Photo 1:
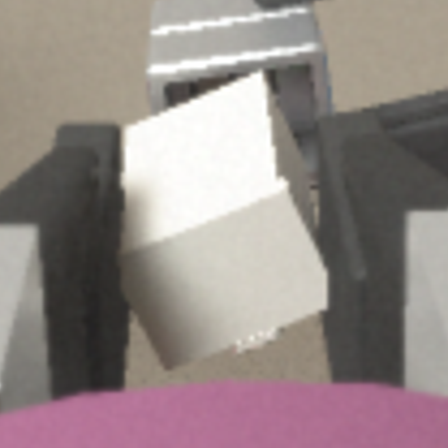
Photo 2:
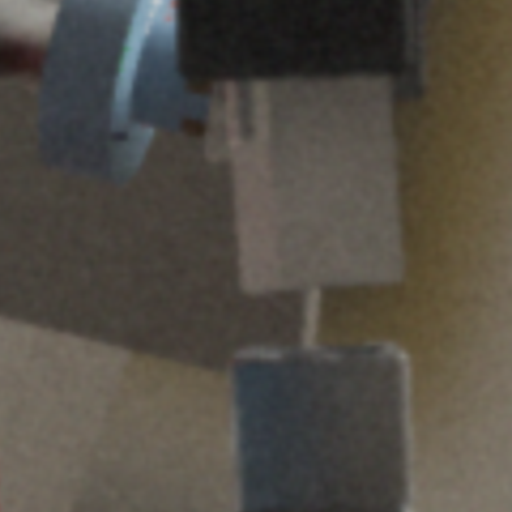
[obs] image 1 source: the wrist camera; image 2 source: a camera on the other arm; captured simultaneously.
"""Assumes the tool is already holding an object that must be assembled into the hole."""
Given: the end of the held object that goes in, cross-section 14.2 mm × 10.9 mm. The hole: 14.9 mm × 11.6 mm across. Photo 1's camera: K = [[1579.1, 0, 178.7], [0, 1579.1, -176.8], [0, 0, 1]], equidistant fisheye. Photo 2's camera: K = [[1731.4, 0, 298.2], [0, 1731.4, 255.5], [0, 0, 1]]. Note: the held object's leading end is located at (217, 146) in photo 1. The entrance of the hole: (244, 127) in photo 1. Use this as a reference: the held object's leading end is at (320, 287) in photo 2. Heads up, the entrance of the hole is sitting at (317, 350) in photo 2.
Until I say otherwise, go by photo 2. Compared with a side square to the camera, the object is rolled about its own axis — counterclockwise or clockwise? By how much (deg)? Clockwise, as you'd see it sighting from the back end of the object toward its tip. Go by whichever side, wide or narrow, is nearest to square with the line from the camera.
counterclockwise, 16.0°
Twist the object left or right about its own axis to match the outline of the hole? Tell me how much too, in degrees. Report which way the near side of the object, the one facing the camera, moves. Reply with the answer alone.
left, 16.0°
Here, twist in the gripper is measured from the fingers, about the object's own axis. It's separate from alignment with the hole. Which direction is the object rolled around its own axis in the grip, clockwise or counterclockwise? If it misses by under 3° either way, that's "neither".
counterclockwise
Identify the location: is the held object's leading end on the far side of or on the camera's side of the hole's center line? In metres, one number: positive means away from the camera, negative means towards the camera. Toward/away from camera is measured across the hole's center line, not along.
0.0028
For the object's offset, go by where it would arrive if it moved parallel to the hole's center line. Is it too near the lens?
No
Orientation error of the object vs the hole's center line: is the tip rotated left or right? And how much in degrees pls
right, 2.0°
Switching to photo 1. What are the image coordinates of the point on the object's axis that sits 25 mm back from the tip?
(223, 262)
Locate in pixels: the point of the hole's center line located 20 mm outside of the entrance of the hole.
(251, 204)
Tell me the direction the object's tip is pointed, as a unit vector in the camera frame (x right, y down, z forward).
[0.00, -0.19, 0.98]
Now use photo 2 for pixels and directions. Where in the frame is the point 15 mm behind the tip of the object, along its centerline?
(308, 118)
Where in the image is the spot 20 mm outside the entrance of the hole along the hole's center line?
(308, 121)
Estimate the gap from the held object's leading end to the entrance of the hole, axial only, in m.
0.0055 m
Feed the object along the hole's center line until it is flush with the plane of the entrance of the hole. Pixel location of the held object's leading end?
(322, 349)
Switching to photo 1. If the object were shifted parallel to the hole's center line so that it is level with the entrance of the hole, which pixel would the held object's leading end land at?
(216, 126)
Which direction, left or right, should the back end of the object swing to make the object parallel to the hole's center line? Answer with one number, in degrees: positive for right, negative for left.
-0.2
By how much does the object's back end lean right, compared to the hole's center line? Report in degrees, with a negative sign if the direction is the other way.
0.2
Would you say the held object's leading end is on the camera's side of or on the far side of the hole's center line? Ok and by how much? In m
camera's side, 0.0002 m
